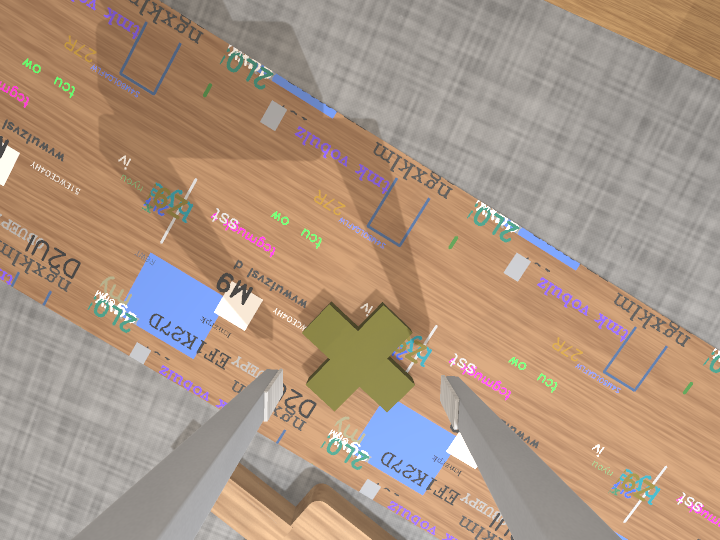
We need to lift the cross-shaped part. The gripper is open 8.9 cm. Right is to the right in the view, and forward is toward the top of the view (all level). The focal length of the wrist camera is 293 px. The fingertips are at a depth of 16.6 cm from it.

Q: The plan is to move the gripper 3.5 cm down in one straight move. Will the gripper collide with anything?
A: Yes.

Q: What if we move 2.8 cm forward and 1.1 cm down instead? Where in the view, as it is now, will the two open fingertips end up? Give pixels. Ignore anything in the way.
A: [287, 326] and [436, 332]

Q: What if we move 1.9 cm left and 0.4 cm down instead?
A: [252, 377] and [405, 383]

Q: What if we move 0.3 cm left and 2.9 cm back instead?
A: [278, 429] and [433, 435]

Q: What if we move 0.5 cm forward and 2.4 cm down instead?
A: [293, 356] and [431, 361]
